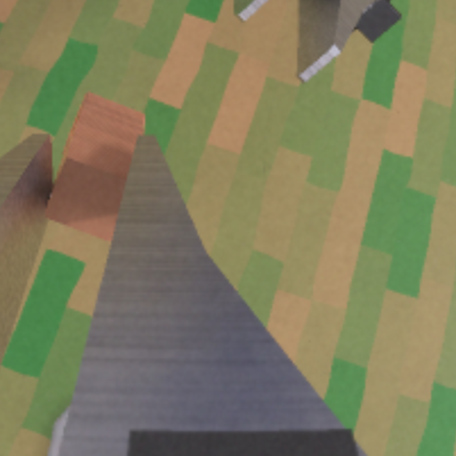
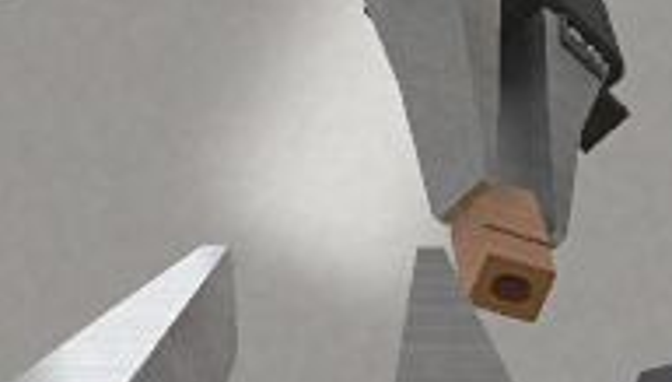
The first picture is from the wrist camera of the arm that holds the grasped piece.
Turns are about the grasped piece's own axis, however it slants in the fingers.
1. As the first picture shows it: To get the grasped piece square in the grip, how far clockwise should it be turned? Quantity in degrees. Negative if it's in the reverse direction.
-23
